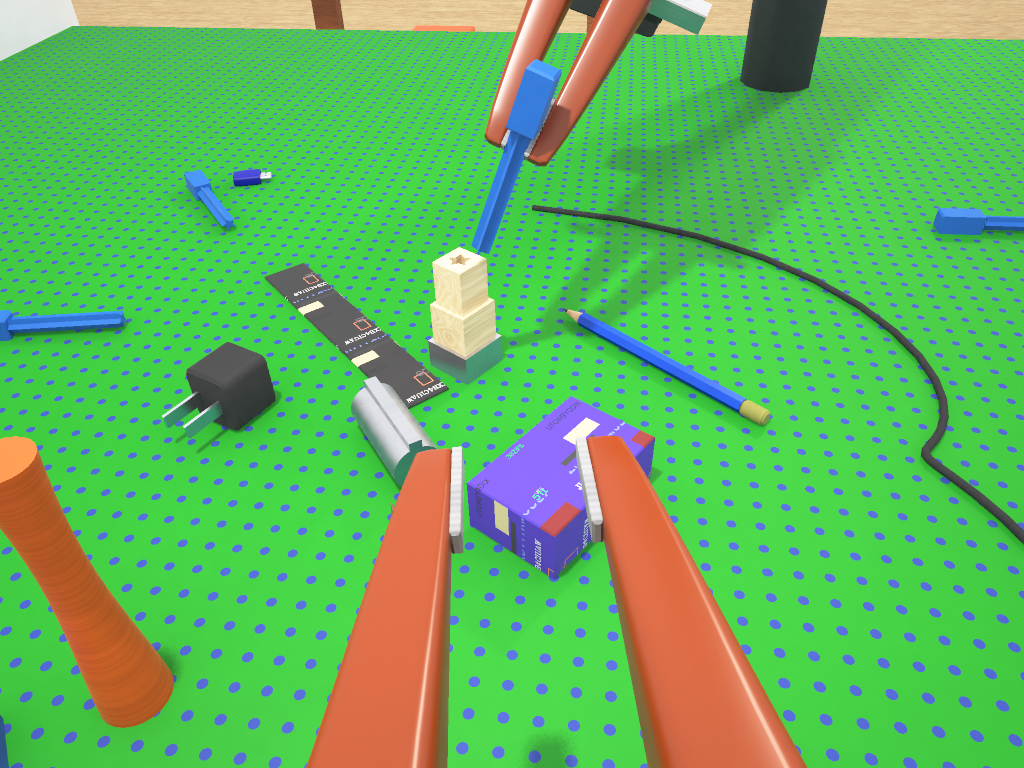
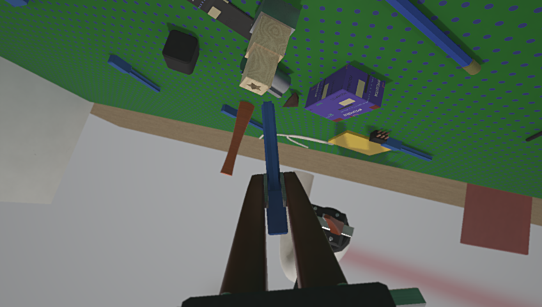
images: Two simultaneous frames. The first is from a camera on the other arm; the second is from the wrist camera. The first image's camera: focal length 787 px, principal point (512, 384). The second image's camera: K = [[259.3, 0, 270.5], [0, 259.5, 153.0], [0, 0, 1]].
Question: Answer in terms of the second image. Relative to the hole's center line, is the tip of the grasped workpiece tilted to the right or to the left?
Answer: Left

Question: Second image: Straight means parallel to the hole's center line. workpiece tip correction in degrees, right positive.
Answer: 19

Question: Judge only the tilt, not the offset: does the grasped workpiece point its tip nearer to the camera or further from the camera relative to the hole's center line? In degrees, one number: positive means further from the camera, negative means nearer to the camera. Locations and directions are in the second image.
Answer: +5

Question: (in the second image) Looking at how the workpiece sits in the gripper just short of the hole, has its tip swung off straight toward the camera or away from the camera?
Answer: Its tip has swung 5° away from the camera.

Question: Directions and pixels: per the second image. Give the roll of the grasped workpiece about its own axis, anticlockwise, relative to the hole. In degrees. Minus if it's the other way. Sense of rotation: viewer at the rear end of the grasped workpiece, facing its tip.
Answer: +23

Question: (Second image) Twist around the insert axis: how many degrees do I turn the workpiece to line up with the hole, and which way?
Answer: 23°, clockwise
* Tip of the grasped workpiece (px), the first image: (480, 249)
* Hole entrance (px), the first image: (459, 259)
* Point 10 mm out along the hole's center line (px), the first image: (457, 239)
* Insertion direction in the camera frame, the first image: [0.02, 0.78, 0.63]
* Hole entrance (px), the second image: (254, 86)
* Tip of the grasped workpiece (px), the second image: (267, 102)
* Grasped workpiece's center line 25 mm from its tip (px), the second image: (270, 140)
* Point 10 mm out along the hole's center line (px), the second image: (250, 101)
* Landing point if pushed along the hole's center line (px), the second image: (270, 92)
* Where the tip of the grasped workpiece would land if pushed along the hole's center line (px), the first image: (481, 264)
